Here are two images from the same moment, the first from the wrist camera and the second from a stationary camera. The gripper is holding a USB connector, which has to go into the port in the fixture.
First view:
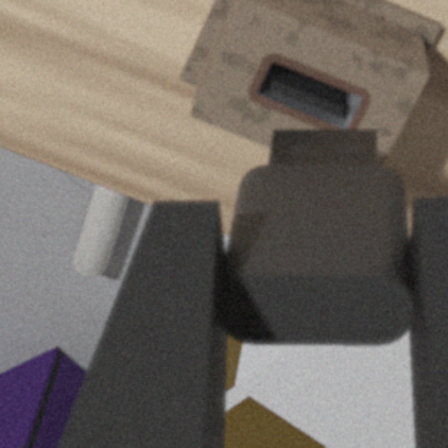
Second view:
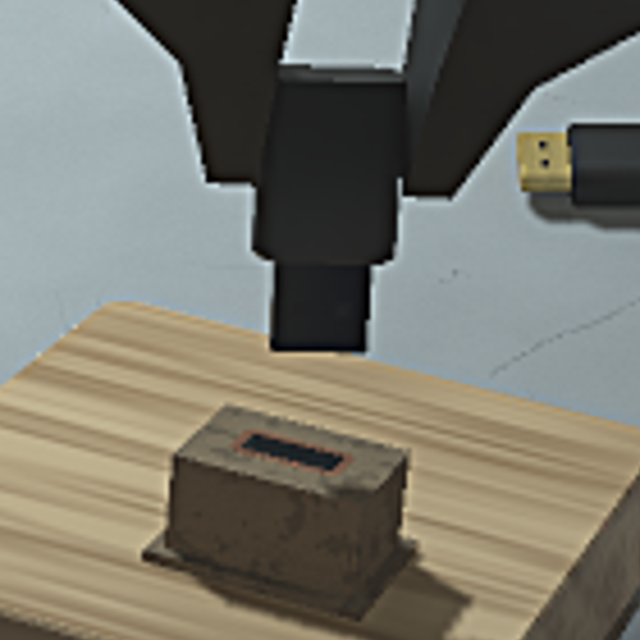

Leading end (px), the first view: [324, 146]
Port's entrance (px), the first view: [309, 95]
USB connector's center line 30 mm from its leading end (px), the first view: [317, 280]
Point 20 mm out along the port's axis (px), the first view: [309, 175]
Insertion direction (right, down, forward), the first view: [-0.01, -0.32, 0.95]
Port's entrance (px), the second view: [292, 452]
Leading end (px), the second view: [317, 346]
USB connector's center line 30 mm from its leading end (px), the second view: [331, 114]
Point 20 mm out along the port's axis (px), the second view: [308, 306]
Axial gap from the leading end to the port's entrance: 14.4 mm
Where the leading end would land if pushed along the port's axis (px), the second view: [305, 451]
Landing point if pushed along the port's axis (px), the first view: [323, 91]
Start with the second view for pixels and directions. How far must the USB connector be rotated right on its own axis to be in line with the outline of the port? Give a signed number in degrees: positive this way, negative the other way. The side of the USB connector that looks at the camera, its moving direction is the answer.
-25
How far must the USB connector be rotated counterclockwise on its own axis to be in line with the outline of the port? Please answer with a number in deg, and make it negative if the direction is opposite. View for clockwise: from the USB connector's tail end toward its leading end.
-25
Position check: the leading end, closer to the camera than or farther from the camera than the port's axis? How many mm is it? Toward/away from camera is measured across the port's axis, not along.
Farther, 0.8 mm
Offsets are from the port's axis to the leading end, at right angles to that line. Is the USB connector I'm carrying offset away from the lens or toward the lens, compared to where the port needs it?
It's offset away from the lens.
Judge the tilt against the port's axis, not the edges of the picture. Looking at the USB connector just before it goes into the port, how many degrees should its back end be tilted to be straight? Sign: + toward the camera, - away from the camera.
+4°
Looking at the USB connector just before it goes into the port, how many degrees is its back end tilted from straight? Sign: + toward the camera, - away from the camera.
-4°
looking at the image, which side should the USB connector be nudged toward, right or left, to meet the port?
left
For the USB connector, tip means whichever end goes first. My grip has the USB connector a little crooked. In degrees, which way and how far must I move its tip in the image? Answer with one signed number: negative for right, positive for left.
2°
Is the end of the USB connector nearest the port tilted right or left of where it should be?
right
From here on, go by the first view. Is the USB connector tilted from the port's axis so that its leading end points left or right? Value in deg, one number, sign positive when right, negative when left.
+2
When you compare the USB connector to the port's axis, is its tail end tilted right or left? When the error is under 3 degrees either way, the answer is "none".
none
